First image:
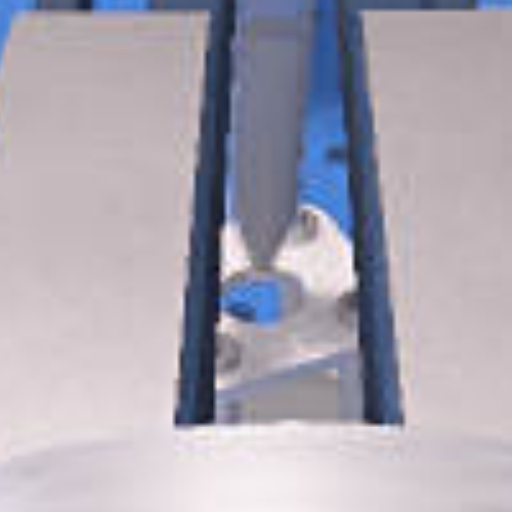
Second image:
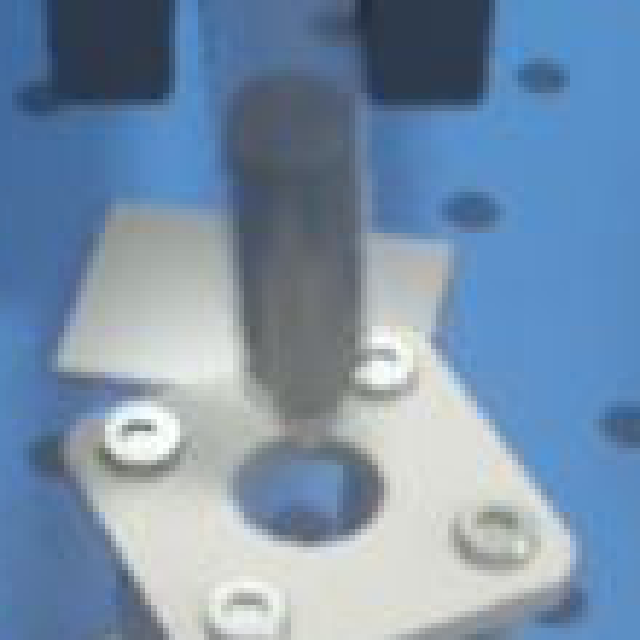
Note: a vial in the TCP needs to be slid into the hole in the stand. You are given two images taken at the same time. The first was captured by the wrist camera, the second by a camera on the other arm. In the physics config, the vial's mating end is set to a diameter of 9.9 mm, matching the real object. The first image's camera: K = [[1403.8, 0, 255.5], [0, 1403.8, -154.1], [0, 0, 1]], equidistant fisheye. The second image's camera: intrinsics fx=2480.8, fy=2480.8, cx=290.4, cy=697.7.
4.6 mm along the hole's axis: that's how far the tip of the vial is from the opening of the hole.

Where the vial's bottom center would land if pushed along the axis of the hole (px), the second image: x=308, y=478
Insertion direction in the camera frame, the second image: [-0.02, 0.64, 0.77]
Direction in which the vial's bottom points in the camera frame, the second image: [0.05, 0.49, 0.87]
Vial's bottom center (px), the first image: x=260, y=273
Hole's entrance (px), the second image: x=308, y=489
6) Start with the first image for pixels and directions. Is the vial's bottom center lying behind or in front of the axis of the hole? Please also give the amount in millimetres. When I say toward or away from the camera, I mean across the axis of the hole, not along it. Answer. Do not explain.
In front, 1.2 mm
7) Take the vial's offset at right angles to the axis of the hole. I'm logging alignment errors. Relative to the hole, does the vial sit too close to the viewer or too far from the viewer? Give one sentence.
It sits too close to the viewer.
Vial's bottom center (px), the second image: x=310, y=435
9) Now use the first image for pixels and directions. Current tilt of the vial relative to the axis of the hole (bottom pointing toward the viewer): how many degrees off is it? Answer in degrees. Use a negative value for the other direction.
10
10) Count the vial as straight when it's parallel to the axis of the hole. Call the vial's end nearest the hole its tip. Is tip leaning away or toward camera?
toward
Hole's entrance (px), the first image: x=261, y=294
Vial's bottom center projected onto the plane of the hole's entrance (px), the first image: x=261, y=300
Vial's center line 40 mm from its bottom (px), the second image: x=284, y=58
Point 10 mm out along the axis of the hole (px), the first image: x=260, y=236
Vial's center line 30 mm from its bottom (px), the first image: x=272, y=62
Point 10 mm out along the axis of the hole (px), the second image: x=311, y=394
